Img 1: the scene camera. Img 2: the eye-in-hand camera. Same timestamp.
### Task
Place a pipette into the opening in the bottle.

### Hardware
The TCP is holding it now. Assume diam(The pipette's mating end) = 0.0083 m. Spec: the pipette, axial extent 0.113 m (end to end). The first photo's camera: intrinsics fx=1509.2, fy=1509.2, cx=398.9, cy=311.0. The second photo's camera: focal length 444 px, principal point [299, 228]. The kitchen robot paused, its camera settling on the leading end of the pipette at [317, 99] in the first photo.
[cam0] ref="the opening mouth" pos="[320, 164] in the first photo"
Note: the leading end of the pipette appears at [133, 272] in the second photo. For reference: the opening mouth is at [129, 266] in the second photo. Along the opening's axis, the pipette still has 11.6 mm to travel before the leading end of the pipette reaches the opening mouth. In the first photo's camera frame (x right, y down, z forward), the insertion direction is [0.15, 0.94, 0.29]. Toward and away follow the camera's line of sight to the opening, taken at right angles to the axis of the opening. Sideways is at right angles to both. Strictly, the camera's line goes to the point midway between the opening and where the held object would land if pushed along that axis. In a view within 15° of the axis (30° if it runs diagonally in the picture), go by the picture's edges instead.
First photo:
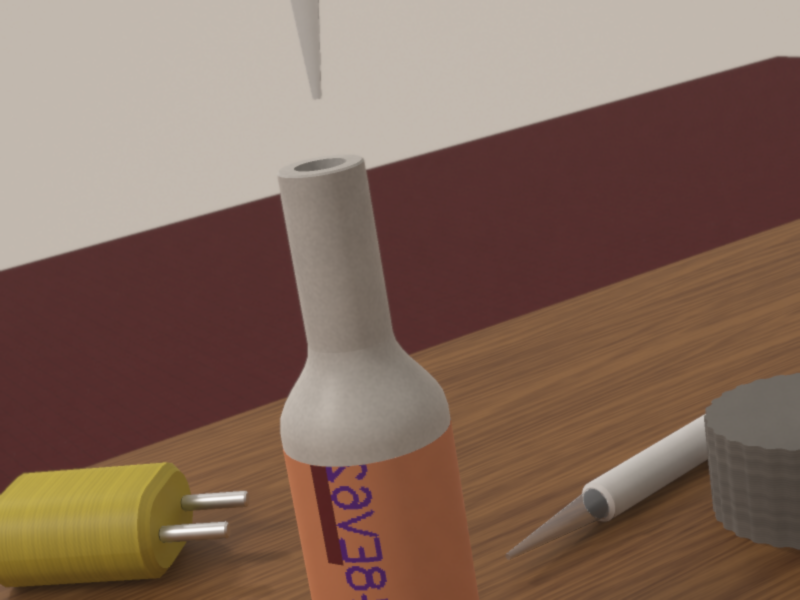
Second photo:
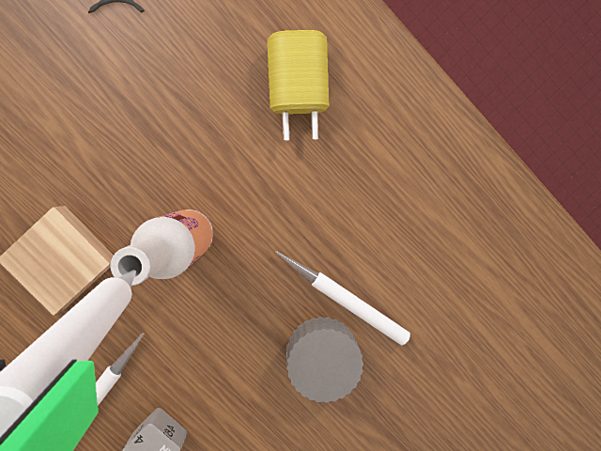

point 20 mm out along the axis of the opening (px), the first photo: [301, 59]
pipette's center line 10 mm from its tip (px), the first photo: [310, 46]
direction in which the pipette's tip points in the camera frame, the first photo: [0.12, 0.98, 0.16]
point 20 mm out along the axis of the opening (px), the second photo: [112, 276]
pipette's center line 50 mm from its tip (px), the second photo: [102, 307]
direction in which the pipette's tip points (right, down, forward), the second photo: [-0.18, -0.11, 0.98]
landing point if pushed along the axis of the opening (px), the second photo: [142, 266]
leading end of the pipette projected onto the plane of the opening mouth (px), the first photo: [327, 158]
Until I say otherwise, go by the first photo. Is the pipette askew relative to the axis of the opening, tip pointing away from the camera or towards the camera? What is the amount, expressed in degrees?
towards, 7.7°
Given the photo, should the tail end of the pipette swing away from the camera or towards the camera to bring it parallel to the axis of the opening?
towards
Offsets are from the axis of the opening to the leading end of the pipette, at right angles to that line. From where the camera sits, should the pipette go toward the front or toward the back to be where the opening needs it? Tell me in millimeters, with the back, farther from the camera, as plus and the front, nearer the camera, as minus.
-5.2 mm
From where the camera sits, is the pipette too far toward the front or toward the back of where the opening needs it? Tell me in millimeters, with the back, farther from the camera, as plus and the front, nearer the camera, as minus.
+5.2 mm
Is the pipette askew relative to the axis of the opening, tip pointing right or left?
left
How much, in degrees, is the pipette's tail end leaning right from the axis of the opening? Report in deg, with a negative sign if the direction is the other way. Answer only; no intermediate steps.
2.7
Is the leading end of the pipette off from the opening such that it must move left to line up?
yes
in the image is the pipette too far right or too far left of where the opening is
too far right
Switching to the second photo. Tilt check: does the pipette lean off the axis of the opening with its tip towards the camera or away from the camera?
away
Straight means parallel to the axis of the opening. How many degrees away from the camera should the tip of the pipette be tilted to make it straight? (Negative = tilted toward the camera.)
-6.9°
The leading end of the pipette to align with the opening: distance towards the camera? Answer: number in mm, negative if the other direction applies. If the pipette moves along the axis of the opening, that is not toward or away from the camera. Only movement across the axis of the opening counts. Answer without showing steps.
-4.7
